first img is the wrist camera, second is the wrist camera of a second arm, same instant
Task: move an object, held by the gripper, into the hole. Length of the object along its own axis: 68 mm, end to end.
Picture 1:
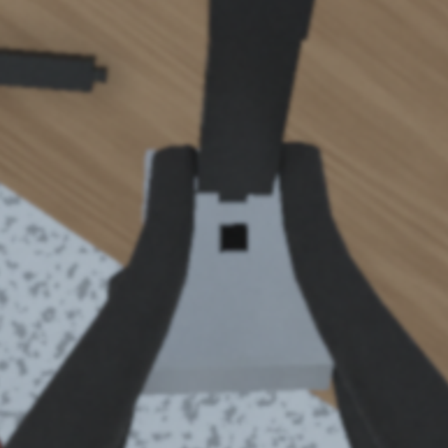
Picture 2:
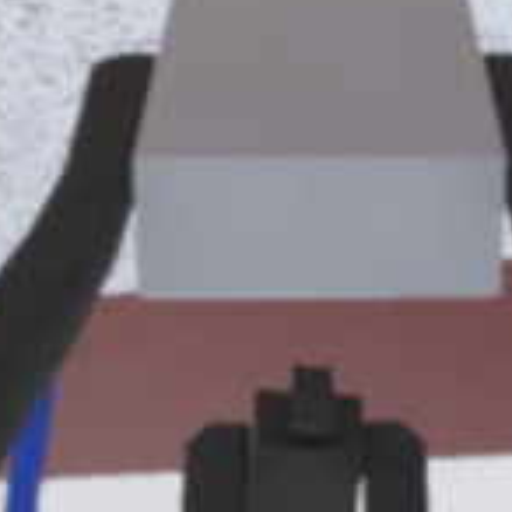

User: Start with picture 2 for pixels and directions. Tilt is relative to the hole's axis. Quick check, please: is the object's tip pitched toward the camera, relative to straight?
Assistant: Yes
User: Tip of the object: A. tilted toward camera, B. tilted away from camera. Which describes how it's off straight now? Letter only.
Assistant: A
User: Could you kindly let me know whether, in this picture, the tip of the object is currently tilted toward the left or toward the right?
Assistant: The tip is tilted toward the right.
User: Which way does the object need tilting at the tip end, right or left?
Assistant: Left
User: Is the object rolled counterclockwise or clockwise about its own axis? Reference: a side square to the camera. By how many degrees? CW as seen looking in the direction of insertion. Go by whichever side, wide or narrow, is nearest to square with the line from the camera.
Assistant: Unclear from this view: probably between 18° clockwise and 14° counterclockwise. A closer look or another angle would help.
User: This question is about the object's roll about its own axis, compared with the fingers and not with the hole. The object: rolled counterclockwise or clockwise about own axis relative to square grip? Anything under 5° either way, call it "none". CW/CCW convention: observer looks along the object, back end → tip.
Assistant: none
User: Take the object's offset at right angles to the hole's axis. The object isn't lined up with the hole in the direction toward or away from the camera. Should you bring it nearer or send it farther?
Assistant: Farther
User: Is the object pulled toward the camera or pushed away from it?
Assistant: pulled
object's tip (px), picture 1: (232, 190)
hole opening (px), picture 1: (233, 237)
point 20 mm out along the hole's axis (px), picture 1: (232, 189)
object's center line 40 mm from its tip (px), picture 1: (252, 41)
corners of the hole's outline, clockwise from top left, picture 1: (219, 223), (247, 222), (248, 251), (219, 252)
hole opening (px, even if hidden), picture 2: (315, 168)
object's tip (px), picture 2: (313, 382)
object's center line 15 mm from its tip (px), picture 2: (301, 484)
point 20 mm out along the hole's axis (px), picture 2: (314, 323)
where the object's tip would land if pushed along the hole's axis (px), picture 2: (314, 183)
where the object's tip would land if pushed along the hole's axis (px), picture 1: (234, 251)
